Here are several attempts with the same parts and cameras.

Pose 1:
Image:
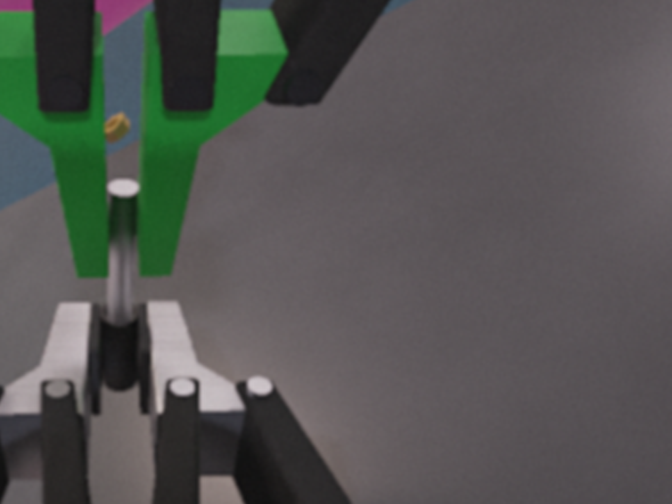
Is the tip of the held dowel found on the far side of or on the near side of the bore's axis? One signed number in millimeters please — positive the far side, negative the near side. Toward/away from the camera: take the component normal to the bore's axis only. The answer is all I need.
-4.2
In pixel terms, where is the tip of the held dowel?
[119, 317]
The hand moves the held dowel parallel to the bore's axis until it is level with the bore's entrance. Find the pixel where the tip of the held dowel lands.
[119, 322]

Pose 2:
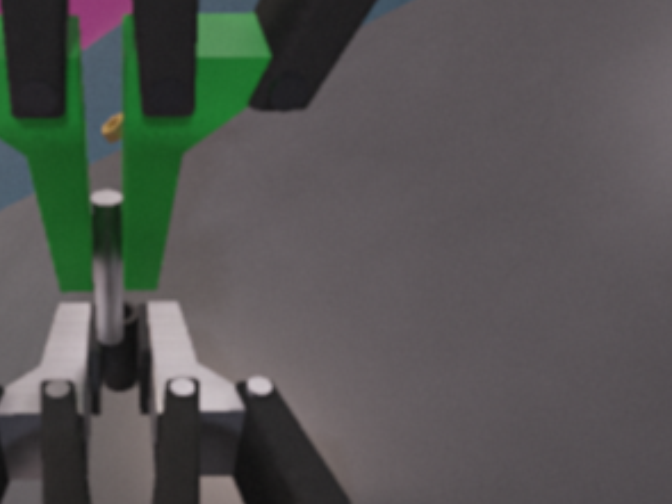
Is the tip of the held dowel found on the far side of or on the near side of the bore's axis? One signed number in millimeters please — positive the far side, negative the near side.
-10.6
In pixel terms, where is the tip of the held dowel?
[110, 336]
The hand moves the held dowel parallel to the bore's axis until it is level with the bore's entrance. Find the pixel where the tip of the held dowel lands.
[110, 340]

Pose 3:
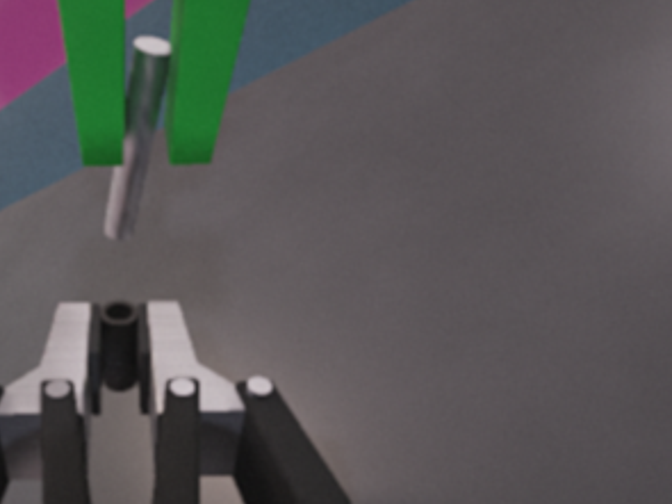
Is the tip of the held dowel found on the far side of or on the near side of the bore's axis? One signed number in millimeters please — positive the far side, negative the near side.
-10.6
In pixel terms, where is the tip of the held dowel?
[119, 231]
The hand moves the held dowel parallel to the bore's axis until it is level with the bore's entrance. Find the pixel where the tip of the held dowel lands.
[120, 340]

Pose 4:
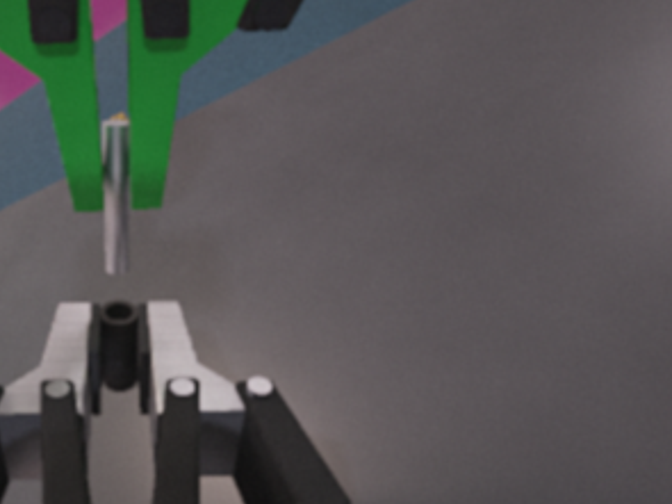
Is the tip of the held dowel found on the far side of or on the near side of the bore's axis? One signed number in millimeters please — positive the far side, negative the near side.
7.1
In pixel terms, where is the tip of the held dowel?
[117, 269]
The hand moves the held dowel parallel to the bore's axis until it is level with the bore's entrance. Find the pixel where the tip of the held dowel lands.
[117, 294]

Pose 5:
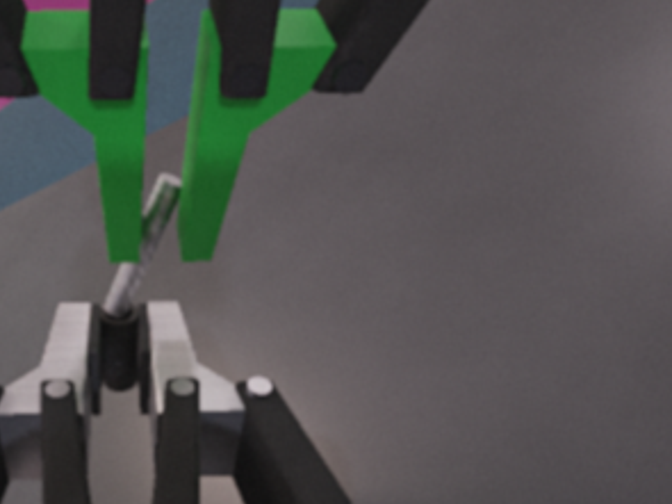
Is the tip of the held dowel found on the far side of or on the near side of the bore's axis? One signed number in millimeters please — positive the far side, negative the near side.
-0.7
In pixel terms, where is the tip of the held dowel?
[115, 309]
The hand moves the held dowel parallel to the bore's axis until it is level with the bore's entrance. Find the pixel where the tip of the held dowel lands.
[115, 313]

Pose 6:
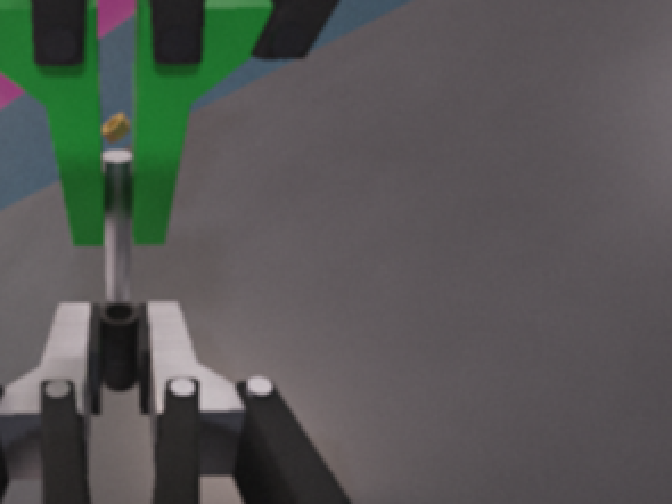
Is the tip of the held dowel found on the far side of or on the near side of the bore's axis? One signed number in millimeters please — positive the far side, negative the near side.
0.0
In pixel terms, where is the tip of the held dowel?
[118, 295]
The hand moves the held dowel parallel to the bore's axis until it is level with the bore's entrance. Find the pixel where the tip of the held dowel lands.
[119, 311]

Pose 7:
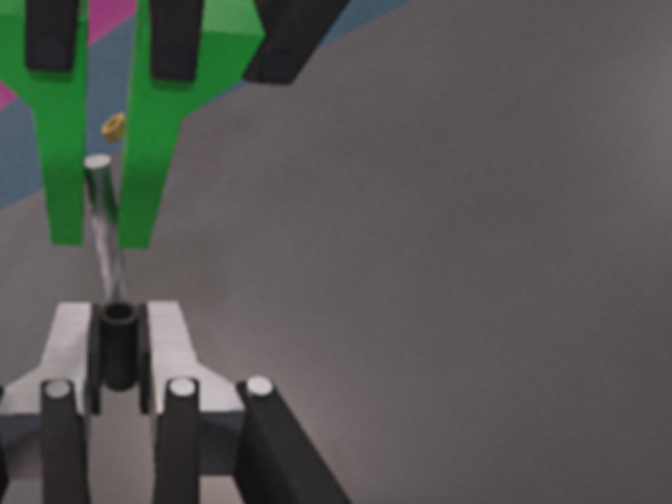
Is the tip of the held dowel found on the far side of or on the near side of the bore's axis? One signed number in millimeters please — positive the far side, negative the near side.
2.9
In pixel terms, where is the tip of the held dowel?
[118, 295]
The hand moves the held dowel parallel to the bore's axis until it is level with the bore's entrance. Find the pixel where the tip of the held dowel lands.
[118, 304]
